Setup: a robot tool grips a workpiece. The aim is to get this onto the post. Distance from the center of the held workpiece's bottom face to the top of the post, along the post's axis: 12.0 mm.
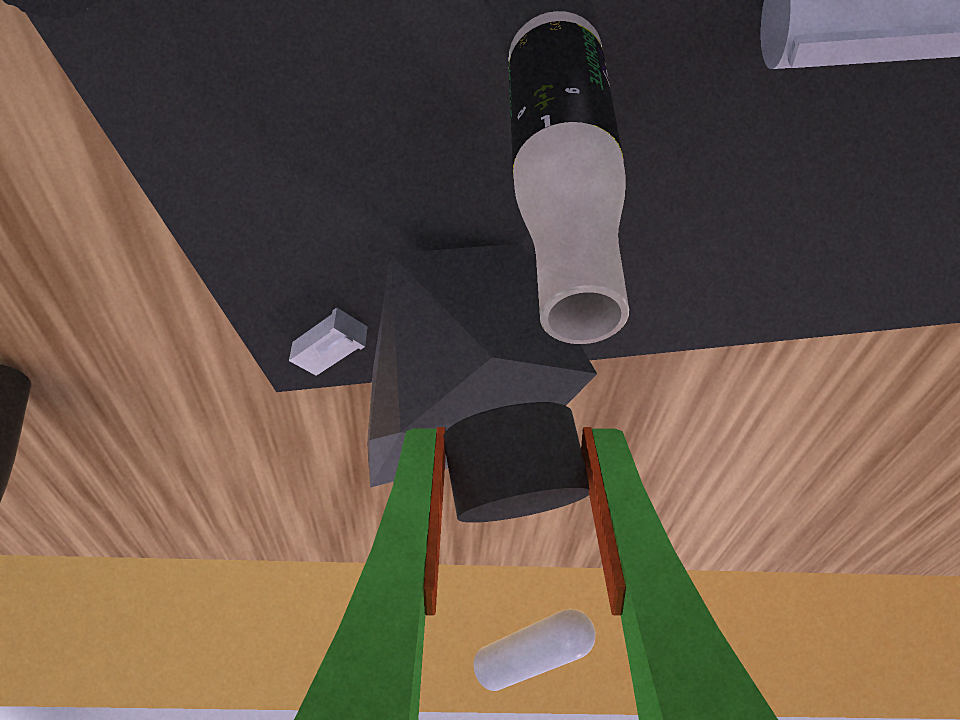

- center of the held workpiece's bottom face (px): (507, 424)
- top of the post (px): (584, 317)
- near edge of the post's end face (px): (584, 286)
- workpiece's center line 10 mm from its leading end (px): (520, 486)
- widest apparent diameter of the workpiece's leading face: 131 px
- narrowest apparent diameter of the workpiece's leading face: 35 px
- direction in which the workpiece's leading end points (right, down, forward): [-0.19, -0.92, 0.35]
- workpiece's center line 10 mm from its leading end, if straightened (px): (508, 481)
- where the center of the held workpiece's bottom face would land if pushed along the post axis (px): (505, 363)

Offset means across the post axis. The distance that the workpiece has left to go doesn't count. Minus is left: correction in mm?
13 mm

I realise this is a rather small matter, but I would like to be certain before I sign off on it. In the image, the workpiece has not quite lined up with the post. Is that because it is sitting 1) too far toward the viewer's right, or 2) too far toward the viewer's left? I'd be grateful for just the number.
2

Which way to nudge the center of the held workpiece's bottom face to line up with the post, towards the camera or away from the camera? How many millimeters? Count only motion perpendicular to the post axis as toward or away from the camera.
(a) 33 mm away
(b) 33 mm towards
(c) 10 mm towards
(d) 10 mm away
c

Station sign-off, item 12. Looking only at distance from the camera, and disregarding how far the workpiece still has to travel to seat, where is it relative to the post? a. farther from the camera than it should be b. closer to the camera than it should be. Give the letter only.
a

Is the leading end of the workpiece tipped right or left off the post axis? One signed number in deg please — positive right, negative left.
-8.8

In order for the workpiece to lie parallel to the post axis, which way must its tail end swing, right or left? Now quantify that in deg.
left, 8.8 degrees

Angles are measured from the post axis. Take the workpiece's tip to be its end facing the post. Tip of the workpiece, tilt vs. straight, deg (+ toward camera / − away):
18.0°

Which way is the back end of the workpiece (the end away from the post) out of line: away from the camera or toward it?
Away from the camera
